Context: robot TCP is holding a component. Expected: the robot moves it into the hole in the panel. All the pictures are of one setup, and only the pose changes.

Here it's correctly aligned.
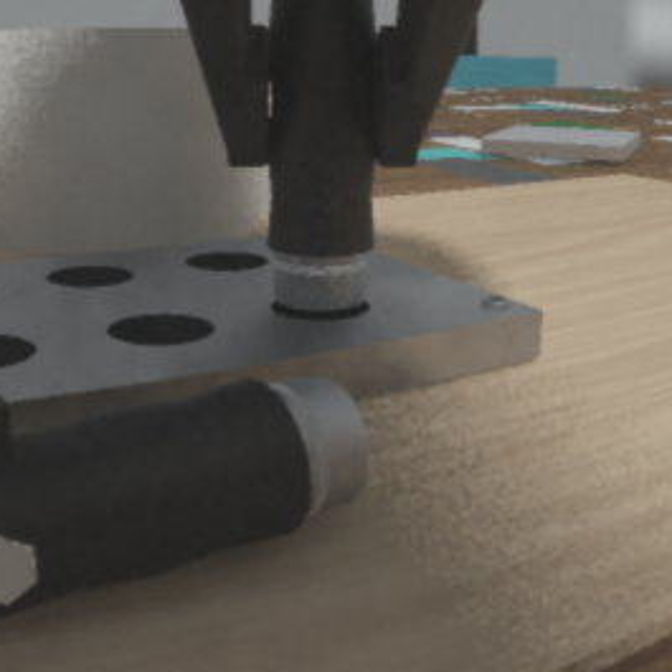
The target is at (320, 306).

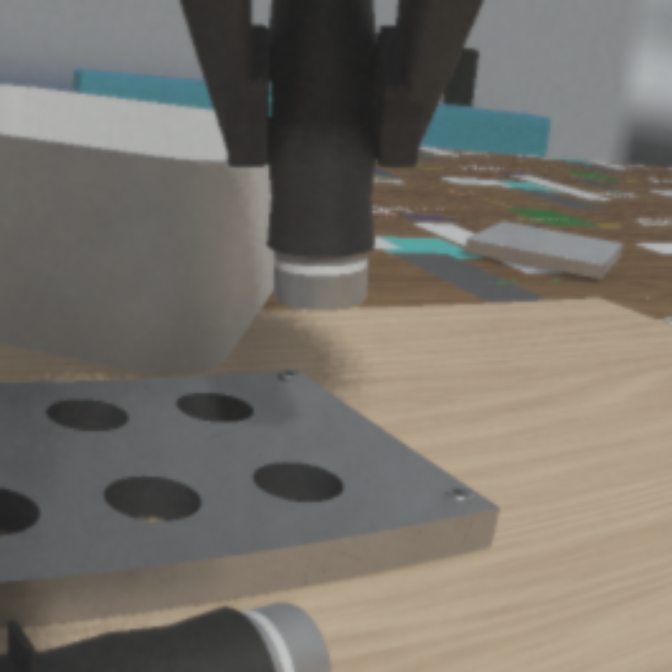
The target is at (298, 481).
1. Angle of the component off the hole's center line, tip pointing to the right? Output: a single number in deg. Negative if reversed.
7
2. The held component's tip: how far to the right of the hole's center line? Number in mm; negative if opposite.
-1

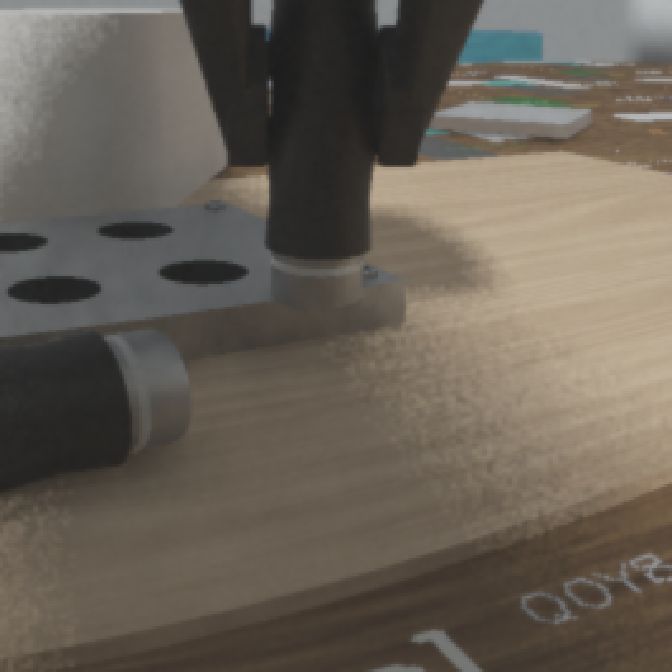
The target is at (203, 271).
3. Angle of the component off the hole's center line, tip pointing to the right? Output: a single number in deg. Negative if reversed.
-1
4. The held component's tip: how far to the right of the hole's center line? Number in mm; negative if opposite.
20

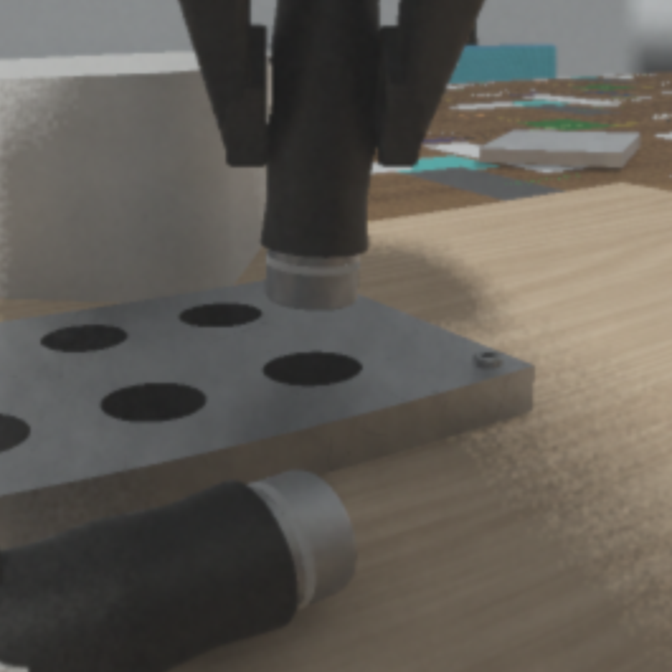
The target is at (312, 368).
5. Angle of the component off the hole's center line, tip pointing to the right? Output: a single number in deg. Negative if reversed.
-5
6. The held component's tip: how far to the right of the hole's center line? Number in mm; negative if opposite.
0

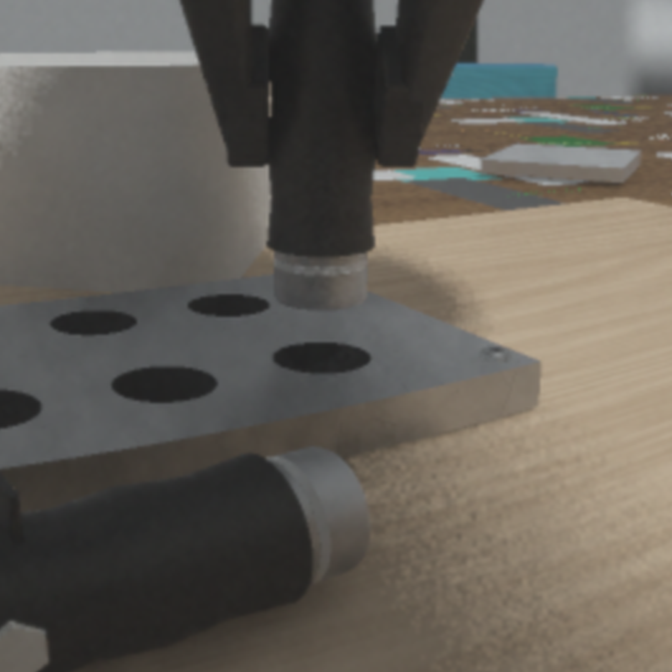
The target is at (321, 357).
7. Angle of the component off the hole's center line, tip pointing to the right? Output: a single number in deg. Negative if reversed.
0
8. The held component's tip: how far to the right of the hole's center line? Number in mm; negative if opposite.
0

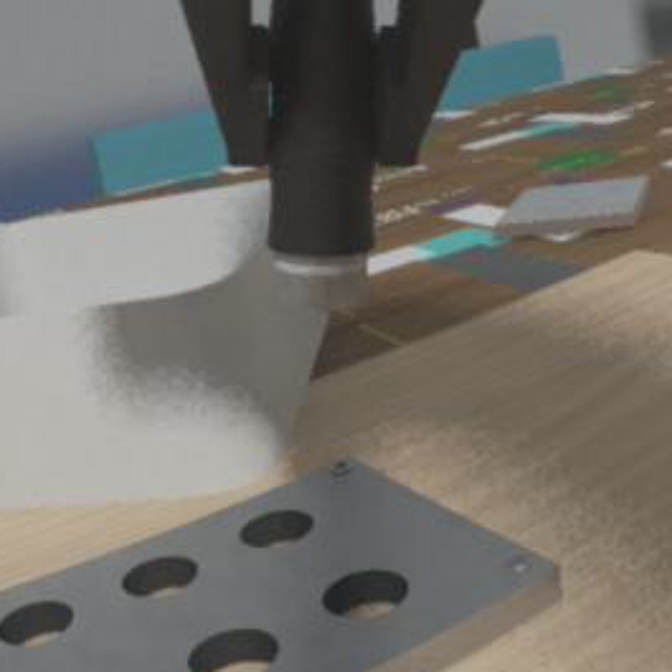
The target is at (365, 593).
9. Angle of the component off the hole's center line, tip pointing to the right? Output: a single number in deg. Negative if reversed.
-11
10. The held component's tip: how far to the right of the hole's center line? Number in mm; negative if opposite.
2
